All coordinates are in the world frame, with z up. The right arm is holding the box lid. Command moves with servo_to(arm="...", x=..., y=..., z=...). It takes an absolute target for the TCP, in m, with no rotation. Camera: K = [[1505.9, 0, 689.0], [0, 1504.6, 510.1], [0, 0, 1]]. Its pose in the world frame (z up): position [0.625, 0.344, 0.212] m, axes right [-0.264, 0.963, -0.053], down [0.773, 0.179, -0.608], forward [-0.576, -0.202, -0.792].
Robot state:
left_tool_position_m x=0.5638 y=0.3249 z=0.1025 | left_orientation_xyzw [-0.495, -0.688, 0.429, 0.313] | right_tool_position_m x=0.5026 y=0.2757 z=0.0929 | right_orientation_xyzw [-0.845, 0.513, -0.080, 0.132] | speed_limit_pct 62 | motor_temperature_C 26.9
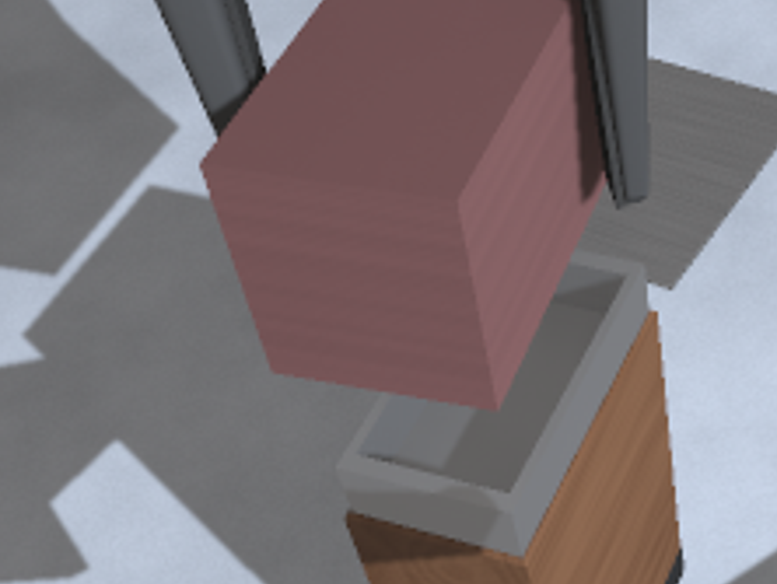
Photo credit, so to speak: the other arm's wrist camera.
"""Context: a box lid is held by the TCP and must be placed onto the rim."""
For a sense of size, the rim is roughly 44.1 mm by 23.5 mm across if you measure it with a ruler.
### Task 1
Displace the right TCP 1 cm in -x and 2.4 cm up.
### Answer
servo_to(arm="right", x=0.4926, y=0.2757, z=0.1169)
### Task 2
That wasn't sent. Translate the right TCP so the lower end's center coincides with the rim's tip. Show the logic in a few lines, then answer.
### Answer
Now at x=0.5026 y=0.2757 z=0.0929
Move by x=0.0031 y=0.0038 z=-0.0144
x: 0.5026 + 0.0031 = 0.5057
y: 0.2757 + 0.0038 = 0.2795
z: 0.0929 - 0.0144 = 0.0785
=> servo_to(arm="right", x=0.5057, y=0.2795, z=0.0785)
